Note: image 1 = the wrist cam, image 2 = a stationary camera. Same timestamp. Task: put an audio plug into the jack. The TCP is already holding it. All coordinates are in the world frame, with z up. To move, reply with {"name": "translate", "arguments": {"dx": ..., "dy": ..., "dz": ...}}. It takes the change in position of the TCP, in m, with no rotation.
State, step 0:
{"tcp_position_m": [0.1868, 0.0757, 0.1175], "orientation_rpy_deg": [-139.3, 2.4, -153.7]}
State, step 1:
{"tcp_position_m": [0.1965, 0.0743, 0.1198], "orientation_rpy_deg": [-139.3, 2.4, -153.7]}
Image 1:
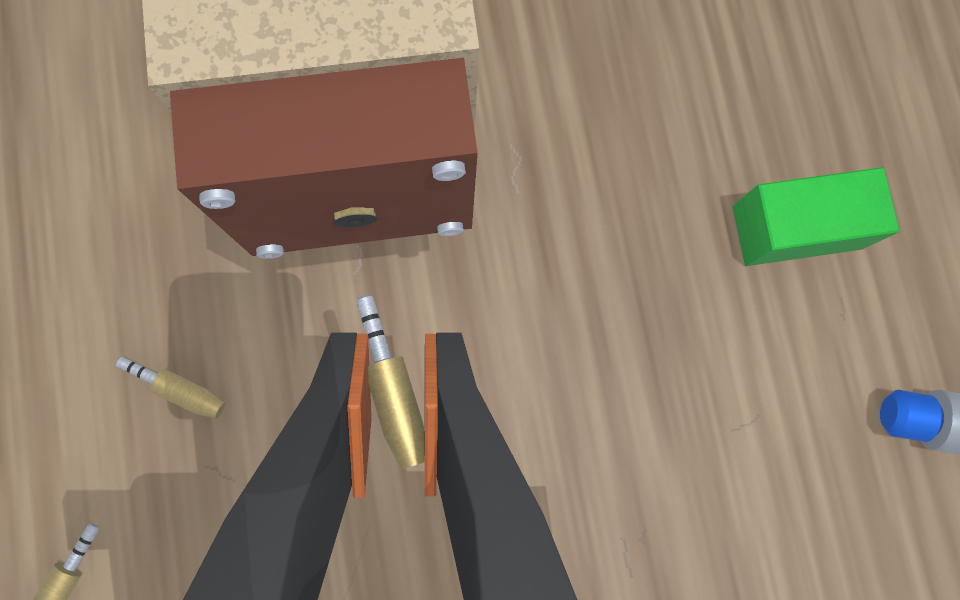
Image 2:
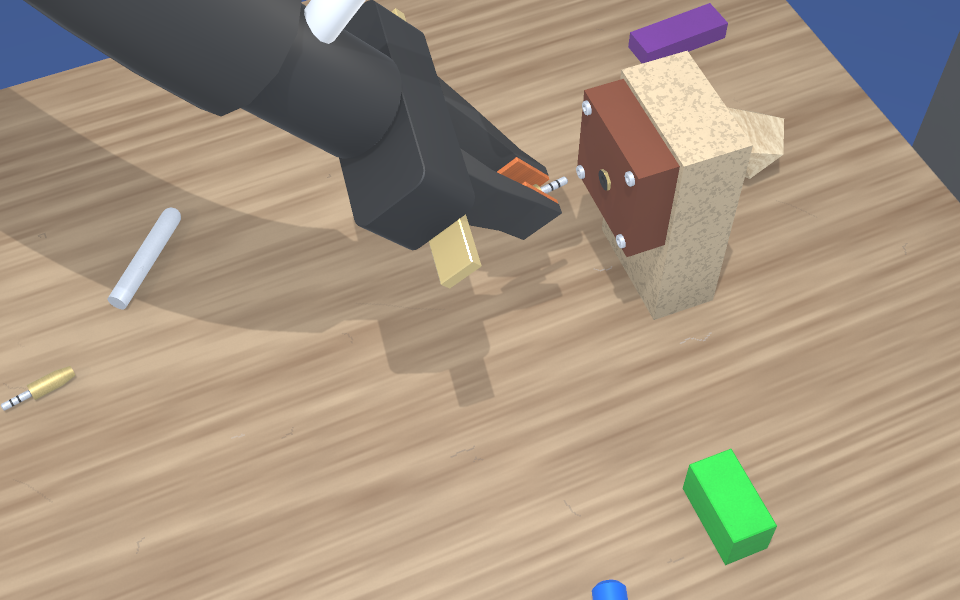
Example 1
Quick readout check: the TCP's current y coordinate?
0.0743
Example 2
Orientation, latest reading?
[-139.3, 2.4, -153.7]
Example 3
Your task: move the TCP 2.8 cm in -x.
{"name": "translate", "arguments": {"dx": -0.0280, "dy": 0.0000, "dz": 0.0000}}
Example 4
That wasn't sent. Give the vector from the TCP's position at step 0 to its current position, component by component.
[0.0097, -0.0014, 0.0023]
